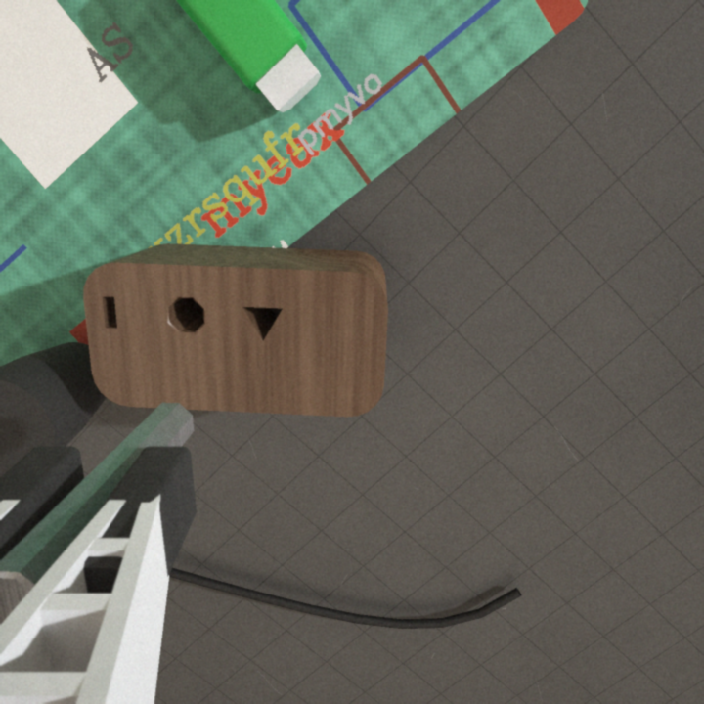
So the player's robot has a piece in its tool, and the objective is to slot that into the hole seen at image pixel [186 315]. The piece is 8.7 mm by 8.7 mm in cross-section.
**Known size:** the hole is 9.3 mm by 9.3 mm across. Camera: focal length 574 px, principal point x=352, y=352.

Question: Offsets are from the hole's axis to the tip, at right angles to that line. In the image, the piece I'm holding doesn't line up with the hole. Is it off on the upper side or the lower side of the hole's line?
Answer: lower

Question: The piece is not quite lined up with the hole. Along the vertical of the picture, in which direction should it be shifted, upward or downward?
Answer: Upward

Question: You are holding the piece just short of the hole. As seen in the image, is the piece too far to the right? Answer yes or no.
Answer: Yes

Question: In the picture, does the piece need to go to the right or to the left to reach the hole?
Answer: It needs to go to the left.

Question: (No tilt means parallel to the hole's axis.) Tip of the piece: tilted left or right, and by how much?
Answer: Right by 2°

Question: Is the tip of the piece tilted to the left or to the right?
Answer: The tip is tilted to the right.

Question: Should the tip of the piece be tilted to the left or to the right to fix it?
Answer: The tip should be tilted to the left.
